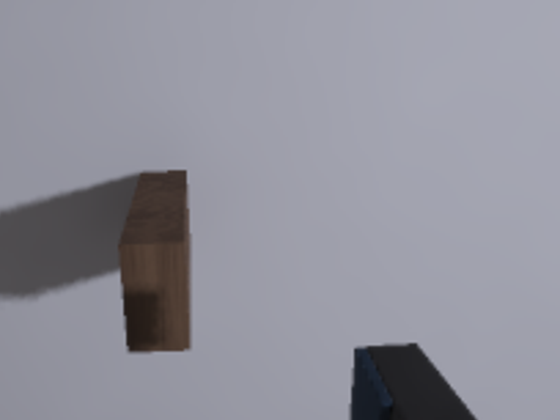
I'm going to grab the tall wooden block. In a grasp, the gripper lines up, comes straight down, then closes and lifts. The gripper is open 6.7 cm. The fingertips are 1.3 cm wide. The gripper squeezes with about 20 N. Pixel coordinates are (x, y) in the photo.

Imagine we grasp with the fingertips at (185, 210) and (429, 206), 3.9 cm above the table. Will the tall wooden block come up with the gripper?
No.
